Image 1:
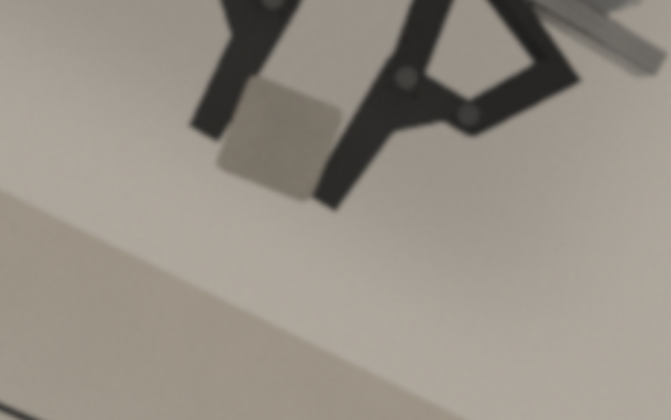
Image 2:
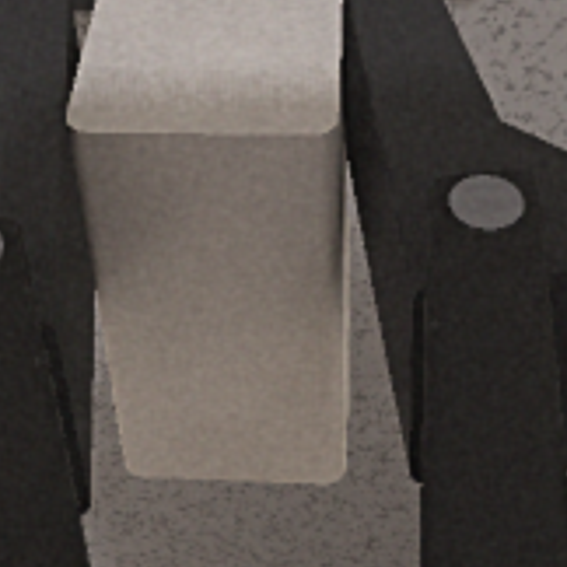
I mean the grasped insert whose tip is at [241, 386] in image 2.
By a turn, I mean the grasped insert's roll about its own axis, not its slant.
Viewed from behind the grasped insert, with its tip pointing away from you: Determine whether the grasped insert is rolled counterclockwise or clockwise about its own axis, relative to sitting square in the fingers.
clockwise

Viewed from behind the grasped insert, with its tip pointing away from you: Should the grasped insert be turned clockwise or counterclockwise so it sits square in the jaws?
counterclockwise

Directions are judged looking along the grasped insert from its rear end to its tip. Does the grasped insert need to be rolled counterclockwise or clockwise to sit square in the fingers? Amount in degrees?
counterclockwise, 9 deg
